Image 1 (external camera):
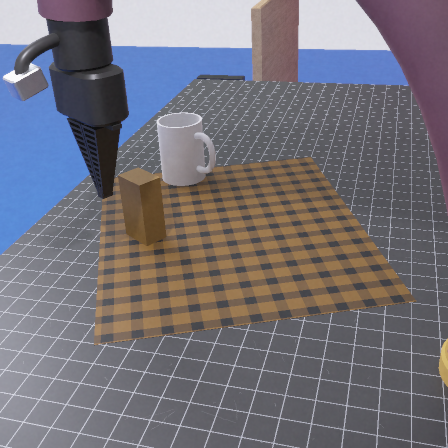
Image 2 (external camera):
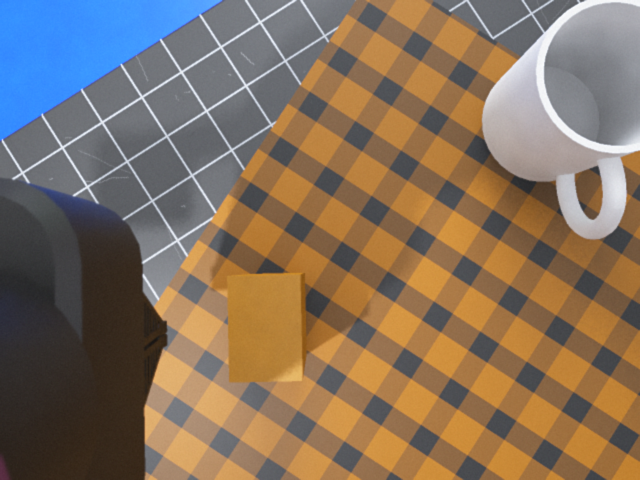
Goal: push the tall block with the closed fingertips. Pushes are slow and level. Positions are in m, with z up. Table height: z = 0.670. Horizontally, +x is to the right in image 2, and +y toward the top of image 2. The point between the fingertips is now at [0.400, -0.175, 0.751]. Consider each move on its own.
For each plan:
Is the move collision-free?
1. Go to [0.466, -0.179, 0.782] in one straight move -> Yes
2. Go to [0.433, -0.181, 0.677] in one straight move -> No
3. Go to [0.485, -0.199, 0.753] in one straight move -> No
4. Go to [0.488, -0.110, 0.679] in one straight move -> No
